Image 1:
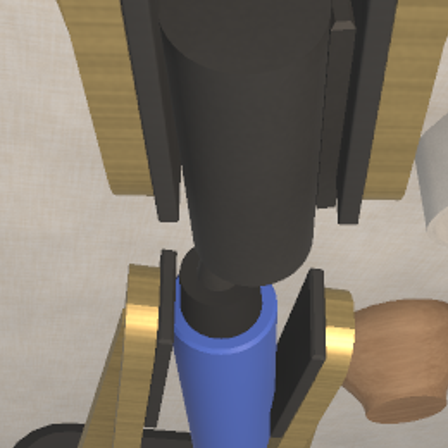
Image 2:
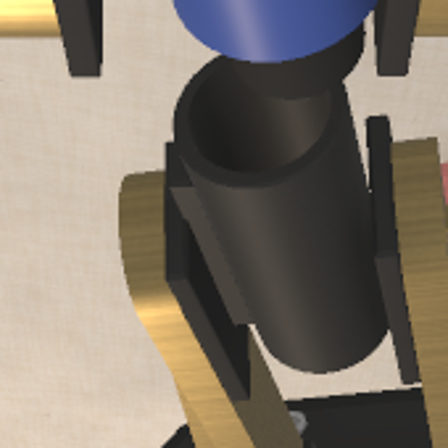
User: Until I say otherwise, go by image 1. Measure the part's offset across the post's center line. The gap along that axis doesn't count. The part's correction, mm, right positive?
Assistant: -5.2 mm
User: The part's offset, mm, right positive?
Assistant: 5.2 mm
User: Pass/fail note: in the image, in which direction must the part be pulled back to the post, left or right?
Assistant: Left
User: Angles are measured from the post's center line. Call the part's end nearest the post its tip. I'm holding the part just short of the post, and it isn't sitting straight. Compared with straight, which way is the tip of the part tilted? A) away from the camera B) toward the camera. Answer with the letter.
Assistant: A
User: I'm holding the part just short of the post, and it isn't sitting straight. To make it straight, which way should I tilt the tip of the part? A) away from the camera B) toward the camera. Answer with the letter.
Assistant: B
